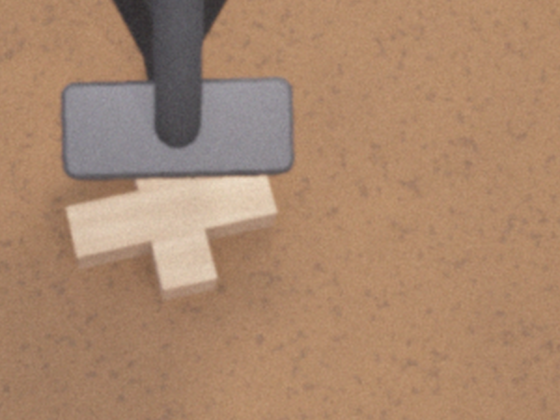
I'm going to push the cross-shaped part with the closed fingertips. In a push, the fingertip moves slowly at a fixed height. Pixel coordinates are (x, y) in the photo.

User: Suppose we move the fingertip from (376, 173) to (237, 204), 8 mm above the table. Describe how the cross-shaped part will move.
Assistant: It slides along with almost no turn.
